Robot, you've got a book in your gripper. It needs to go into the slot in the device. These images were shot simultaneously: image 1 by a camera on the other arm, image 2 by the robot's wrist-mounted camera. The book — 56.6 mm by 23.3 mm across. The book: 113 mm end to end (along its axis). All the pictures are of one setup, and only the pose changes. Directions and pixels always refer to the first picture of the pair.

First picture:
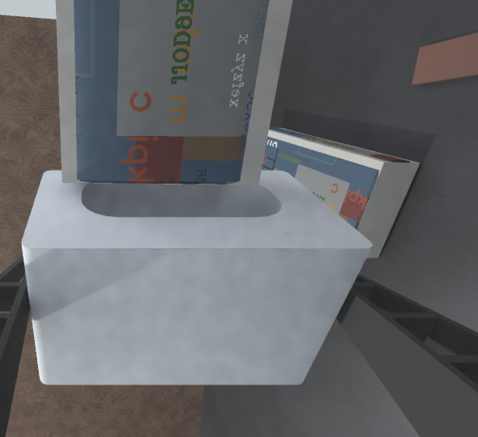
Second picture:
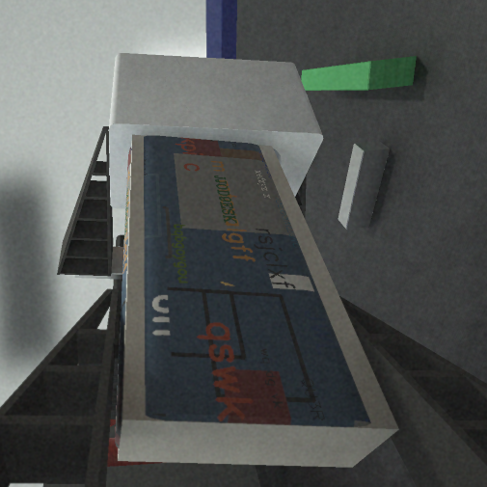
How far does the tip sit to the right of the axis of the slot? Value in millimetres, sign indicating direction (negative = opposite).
-8.3
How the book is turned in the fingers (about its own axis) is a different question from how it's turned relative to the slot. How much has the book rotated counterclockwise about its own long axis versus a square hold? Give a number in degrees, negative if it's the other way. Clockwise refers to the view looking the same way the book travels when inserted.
-3
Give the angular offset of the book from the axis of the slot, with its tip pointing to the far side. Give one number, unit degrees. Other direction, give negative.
-9
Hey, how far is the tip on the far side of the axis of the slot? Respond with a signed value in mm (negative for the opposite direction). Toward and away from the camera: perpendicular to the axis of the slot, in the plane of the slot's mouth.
4.1
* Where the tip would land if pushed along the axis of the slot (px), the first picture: [151, 187]

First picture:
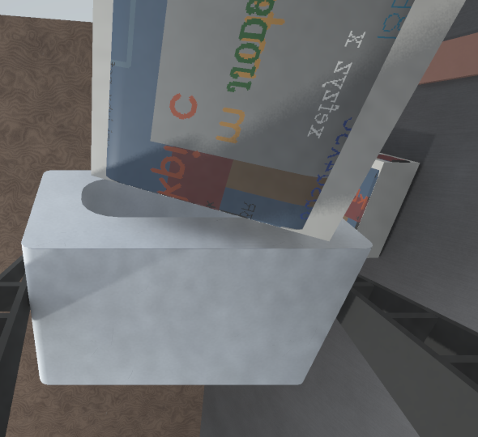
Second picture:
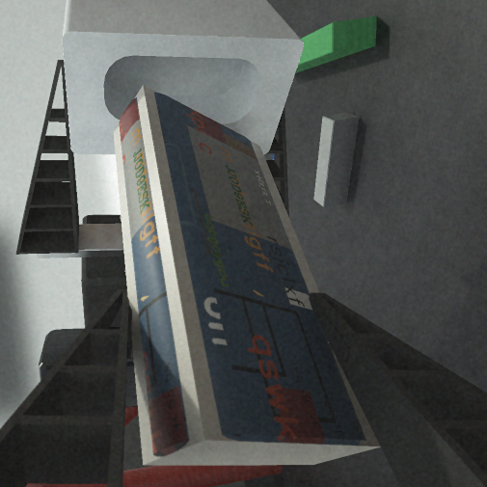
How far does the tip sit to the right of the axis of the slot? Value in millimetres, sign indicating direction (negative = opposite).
6.4
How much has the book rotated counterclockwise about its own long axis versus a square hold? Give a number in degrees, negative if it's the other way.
-30
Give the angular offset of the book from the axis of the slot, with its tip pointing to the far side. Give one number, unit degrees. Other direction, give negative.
5
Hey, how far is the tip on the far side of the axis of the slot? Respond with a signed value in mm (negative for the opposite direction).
-12.0
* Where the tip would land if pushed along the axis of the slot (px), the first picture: [197, 217]
